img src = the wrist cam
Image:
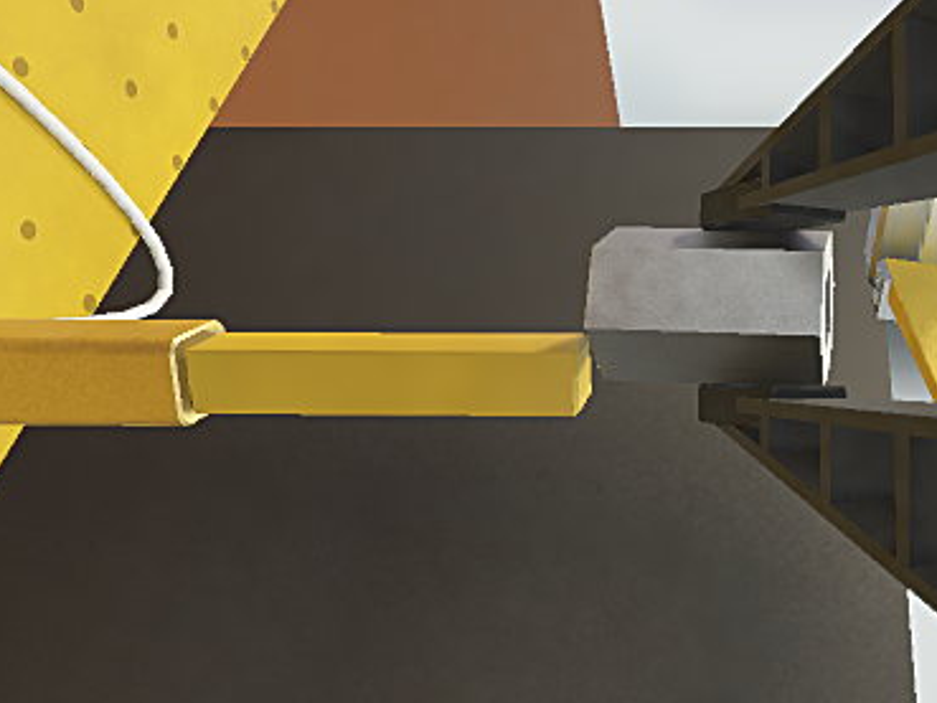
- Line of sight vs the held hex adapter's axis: 73 degrees
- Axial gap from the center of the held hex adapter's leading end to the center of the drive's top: 4.5 mm

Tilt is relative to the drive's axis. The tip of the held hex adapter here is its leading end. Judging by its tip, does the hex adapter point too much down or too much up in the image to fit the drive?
up

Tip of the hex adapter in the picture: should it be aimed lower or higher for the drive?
lower
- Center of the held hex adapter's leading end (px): [608, 302]

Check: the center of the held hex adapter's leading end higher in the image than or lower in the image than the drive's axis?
Higher

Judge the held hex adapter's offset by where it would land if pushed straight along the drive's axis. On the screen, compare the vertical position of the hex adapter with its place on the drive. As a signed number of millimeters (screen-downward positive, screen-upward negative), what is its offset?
-13.8 mm
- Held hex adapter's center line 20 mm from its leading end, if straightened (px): [712, 302]
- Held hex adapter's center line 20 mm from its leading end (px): [711, 304]
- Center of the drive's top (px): [584, 374]
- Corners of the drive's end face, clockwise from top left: [588, 339], [591, 391], [579, 411], [577, 356]

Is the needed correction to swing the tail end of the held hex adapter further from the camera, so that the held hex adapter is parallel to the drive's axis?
Yes

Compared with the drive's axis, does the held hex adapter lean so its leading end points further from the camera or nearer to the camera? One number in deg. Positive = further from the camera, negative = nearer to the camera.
7
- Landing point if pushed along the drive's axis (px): [584, 301]

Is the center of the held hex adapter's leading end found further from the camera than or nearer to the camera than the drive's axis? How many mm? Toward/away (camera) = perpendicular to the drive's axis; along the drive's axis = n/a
Unclear from this view: somewhere between 3.0 mm nearer and 7.0 mm further. A closer look or another angle would help.
